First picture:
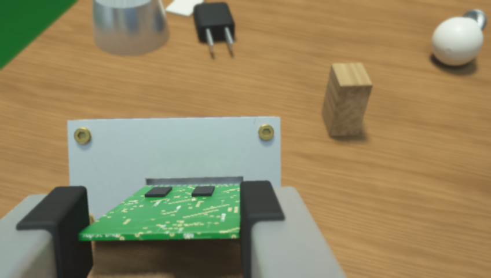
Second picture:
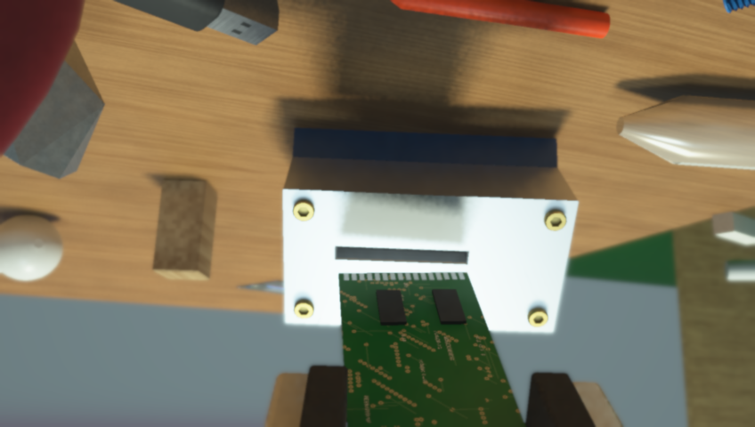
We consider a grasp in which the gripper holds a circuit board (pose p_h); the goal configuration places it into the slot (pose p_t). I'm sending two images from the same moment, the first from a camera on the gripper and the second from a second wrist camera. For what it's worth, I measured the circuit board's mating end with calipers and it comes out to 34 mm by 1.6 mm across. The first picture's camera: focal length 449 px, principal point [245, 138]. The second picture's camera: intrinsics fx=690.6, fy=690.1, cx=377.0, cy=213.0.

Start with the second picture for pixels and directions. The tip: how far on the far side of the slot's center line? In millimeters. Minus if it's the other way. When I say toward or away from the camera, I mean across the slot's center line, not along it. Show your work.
Tip at [403, 274], slot at [401, 255]
Gap along the axis ≈ 9.9 mm
Pushed straight in, it lands at [401, 255]
Its miss has a component of 0.4 px away from the camera
Scale that way ≈ 3.16 px/mm
Offset = 0.4 / 3.16 = 0.1 mm
=> +0.1
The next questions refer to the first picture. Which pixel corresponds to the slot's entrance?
[195, 182]
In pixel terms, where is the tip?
[194, 186]
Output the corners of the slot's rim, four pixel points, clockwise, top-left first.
[146, 179], [243, 176], [243, 186], [146, 188]
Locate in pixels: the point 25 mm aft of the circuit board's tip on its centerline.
[184, 200]
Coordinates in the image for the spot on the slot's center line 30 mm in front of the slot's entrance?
[191, 197]
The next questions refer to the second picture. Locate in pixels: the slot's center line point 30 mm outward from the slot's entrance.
[406, 318]
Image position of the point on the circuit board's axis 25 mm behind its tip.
[415, 331]
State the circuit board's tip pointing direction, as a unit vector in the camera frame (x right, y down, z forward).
[-0.08, -0.45, 0.89]
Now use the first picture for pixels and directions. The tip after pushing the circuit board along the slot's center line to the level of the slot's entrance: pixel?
[195, 182]
